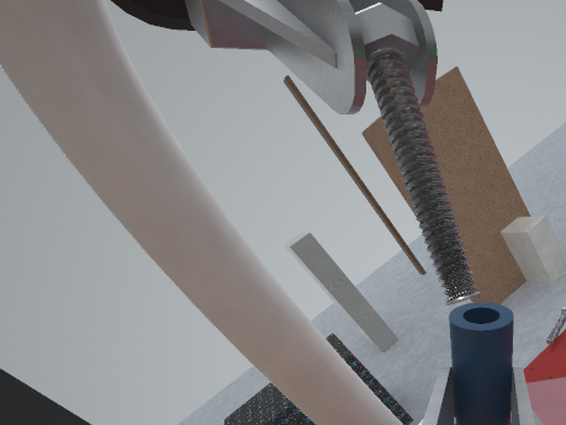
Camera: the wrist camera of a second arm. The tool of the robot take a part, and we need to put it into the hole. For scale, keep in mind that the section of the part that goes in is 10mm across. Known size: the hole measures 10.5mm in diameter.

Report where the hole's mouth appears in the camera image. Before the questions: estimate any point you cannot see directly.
(481, 315)
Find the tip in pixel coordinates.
(463, 300)
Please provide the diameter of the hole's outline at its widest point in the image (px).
37 px
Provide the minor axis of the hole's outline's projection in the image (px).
16 px
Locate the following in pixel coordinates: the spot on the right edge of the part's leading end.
(480, 295)
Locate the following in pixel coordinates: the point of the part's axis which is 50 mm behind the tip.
(397, 102)
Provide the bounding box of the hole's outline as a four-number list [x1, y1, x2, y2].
[462, 307, 500, 323]
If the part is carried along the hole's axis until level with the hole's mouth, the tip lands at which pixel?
(464, 323)
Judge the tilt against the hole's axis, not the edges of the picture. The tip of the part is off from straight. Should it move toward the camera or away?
away
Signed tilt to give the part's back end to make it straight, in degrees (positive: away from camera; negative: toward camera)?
-23.1°
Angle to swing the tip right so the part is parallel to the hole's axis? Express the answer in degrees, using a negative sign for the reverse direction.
-16.7
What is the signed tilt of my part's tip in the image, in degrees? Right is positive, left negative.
16.7°
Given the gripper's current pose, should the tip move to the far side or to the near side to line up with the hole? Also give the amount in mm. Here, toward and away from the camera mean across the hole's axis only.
far side, 4.7 mm
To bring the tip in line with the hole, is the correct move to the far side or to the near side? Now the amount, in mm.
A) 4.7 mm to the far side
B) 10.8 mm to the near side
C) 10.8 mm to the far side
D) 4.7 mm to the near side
A
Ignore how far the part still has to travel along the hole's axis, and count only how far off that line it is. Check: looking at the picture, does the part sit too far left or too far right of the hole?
Too far left
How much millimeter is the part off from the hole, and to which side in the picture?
4.8 mm to the left
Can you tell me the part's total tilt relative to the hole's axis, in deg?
28.2°
